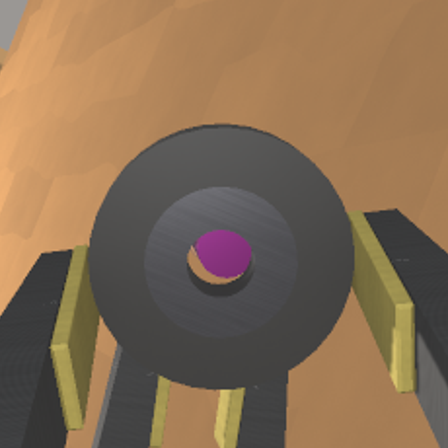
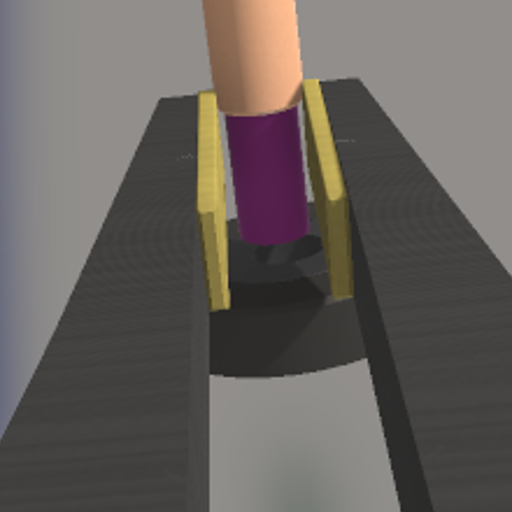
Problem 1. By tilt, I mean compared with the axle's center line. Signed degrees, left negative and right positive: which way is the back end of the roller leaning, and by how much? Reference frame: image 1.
-4°
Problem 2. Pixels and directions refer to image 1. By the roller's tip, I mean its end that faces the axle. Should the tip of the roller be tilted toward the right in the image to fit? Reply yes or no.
no
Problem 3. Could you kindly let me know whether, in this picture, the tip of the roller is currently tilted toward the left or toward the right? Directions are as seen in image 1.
The tip is tilted toward the right.
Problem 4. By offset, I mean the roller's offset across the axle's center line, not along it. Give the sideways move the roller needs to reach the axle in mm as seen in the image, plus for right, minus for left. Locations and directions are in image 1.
+1.7 mm
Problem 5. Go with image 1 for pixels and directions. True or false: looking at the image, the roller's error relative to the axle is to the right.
False
